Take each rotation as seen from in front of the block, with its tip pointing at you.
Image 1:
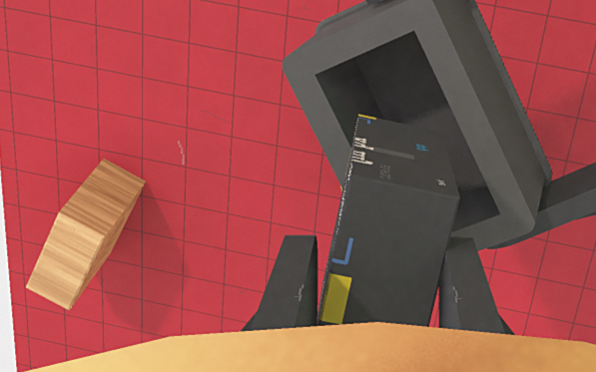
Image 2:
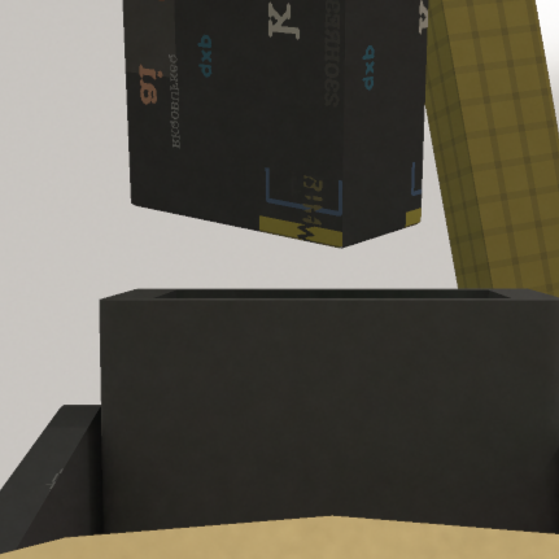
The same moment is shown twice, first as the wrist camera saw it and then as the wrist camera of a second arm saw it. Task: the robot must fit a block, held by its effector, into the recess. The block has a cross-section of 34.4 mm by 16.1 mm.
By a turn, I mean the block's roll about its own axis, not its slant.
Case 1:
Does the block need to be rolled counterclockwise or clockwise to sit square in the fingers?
clockwise
